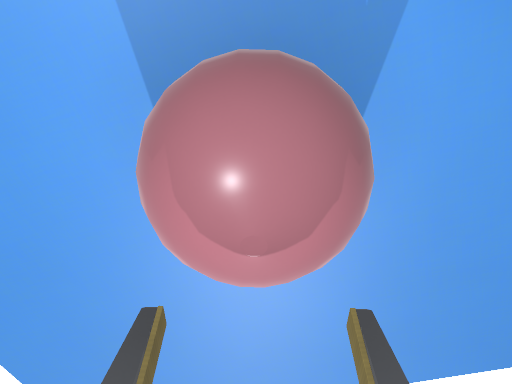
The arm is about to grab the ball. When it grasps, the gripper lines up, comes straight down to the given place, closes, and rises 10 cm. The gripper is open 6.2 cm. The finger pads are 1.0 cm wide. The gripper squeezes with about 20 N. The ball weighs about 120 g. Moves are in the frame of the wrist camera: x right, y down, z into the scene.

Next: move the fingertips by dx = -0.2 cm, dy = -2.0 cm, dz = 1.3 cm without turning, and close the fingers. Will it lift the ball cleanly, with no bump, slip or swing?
No

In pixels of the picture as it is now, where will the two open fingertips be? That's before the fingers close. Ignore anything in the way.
(169, 251) and (335, 252)

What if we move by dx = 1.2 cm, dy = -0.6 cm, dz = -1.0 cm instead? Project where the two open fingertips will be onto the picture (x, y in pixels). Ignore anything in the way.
(194, 305) and (393, 307)

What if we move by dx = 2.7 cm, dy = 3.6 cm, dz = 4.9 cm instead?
(247, 357) and (380, 359)

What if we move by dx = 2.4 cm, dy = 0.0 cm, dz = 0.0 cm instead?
(235, 314) and (417, 316)

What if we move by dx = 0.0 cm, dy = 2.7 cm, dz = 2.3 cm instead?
(178, 363) and (334, 365)

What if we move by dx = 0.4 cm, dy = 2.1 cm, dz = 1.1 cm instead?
(182, 362) and (351, 364)

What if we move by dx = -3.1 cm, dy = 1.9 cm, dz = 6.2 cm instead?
(133, 312) and (257, 313)

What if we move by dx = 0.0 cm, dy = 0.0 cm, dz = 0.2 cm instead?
(166, 313) and (346, 315)

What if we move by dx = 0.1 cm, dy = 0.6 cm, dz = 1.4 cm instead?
(177, 319) and (342, 321)
